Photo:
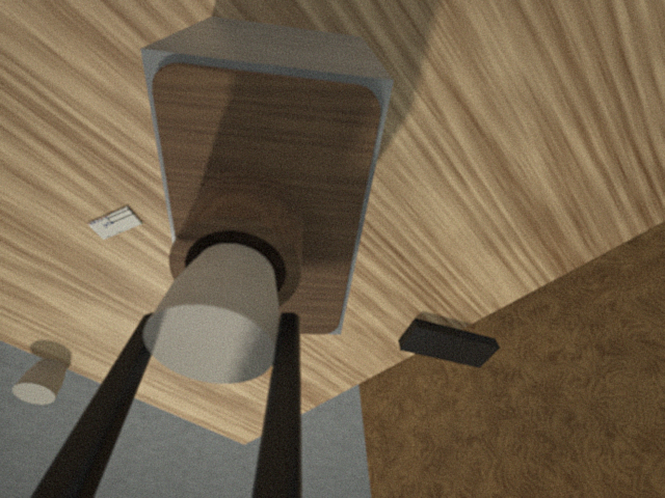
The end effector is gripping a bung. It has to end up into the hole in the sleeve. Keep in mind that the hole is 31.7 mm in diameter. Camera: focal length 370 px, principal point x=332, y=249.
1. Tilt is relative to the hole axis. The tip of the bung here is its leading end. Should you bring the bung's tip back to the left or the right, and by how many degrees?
The left, 3.0°
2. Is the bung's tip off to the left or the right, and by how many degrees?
The right, 3.0°
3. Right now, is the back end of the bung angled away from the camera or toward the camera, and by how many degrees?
Away from the camera, 3.3 degrees
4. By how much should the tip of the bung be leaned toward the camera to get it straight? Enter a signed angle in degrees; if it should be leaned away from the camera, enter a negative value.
-3.3°
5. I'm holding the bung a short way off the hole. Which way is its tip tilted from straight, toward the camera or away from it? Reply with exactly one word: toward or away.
toward
